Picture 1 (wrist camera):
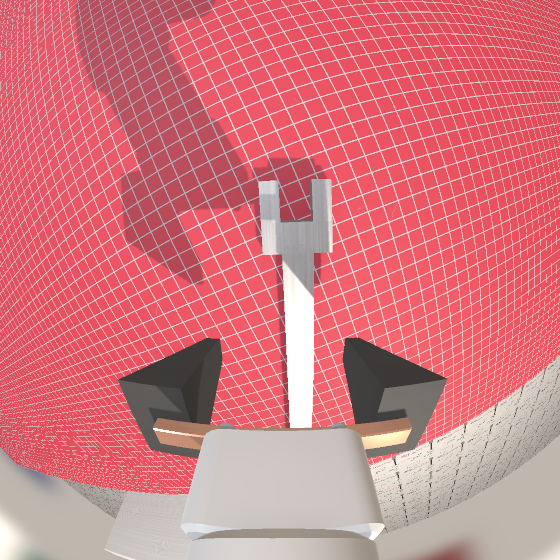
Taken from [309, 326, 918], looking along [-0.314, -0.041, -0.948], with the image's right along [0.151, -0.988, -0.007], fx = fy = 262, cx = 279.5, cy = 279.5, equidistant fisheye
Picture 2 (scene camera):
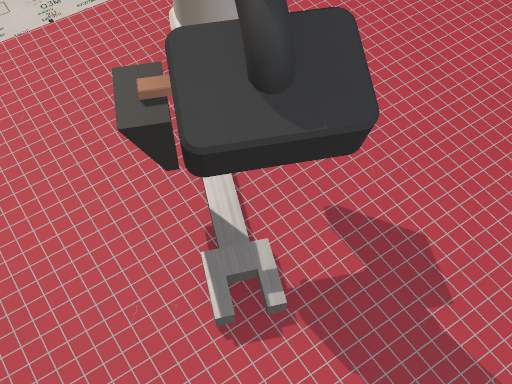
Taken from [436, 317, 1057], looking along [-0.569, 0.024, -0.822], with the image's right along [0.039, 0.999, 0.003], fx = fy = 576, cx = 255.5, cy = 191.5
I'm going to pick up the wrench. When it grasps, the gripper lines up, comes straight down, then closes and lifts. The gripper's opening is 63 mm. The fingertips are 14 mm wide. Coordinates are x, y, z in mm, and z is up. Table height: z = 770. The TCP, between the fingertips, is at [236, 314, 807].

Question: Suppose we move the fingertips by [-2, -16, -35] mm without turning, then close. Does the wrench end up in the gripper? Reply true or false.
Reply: true

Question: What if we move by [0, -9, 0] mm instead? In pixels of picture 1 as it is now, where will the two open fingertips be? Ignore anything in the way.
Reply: [239, 352] and [360, 350]
